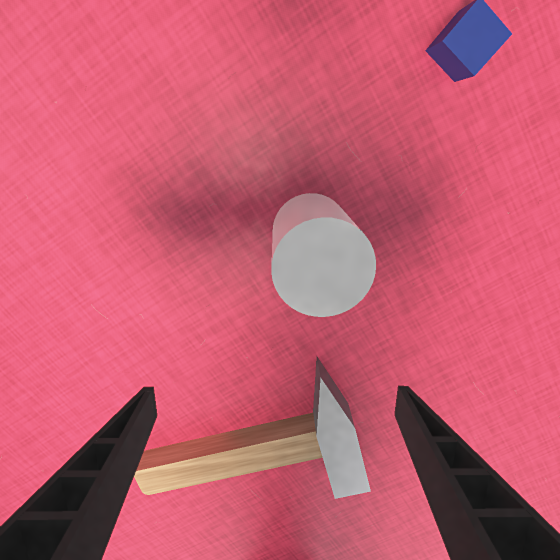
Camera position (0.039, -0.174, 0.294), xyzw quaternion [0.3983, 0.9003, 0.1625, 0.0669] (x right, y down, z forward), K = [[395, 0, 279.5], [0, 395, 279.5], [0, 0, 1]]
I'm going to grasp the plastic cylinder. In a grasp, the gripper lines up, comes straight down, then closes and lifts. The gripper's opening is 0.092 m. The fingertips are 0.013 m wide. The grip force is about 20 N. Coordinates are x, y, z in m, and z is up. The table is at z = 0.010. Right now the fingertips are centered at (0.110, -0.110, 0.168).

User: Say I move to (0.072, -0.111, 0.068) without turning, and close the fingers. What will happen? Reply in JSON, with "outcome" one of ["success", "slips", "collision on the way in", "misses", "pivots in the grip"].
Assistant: {"outcome": "success"}

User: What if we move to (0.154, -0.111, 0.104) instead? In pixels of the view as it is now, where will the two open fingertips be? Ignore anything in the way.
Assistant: (140, 376) and (304, 376)

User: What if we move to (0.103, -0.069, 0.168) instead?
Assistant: (247, 447) and (474, 446)

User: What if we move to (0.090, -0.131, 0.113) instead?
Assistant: (176, 281) and (364, 281)

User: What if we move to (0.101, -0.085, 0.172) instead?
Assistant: (221, 428) and (460, 428)

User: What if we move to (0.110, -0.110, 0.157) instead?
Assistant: (163, 384) and (388, 383)

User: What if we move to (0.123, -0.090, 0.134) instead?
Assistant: (193, 397) and (383, 396)
